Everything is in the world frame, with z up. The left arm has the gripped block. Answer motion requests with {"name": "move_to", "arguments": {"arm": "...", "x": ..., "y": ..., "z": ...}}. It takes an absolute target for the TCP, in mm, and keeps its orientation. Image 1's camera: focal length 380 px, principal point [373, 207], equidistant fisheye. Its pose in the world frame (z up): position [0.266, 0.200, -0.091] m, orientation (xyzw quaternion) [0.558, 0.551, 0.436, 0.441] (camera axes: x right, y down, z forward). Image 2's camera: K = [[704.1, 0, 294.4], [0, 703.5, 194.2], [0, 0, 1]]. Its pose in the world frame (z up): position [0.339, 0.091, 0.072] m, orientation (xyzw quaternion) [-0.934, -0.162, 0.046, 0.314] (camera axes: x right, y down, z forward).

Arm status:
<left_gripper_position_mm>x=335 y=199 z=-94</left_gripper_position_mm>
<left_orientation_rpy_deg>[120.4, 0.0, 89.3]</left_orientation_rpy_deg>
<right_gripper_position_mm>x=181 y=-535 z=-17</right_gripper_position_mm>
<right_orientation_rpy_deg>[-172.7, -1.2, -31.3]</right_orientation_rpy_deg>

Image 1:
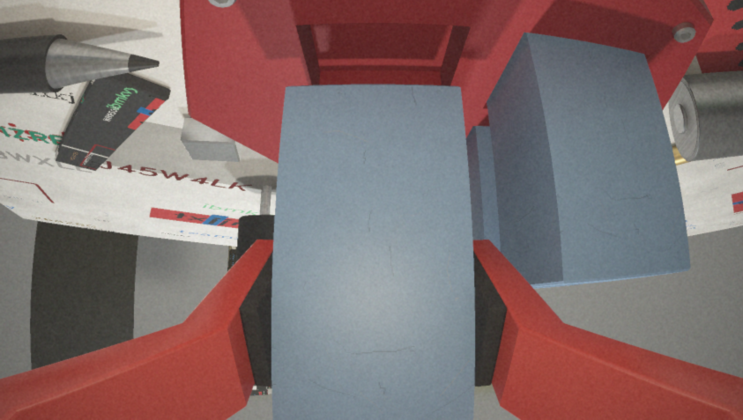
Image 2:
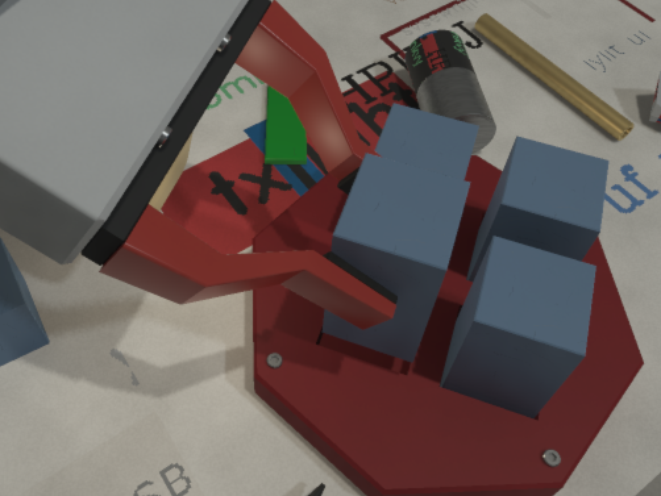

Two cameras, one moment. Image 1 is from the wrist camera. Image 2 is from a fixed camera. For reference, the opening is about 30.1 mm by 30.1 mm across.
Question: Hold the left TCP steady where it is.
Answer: {"name": "move_to", "arguments": {"arm": "left", "x": 335, "y": 199, "z": -94}}
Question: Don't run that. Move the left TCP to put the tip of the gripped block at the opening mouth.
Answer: {"name": "move_to", "arguments": {"arm": "left", "x": 334, "y": 201, "z": -105}}
